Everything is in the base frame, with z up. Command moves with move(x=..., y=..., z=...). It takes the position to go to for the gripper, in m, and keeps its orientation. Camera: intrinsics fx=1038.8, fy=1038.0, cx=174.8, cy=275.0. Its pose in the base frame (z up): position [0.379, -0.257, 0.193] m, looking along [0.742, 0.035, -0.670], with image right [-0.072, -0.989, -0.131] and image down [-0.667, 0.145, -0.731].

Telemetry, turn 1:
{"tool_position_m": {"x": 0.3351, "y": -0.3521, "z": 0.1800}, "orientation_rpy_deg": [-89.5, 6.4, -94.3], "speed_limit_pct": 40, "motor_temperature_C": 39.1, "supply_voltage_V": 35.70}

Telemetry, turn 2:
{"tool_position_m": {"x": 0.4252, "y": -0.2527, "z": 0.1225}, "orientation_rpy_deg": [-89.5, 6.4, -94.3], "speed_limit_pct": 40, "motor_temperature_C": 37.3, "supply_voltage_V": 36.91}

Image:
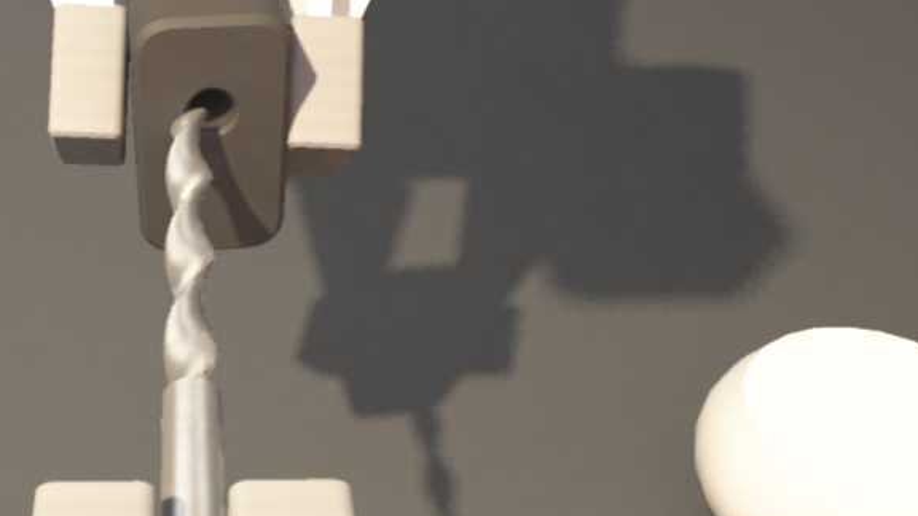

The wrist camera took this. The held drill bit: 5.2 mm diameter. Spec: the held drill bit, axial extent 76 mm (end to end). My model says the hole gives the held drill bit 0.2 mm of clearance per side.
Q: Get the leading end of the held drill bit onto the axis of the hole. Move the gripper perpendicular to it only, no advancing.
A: move(x=0.4252, y=-0.2555, z=0.1230)

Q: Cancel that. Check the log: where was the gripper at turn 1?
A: {"x": 0.3351, "y": -0.3521, "z": 0.1800}

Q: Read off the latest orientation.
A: [-89.5, 6.4, -94.3]
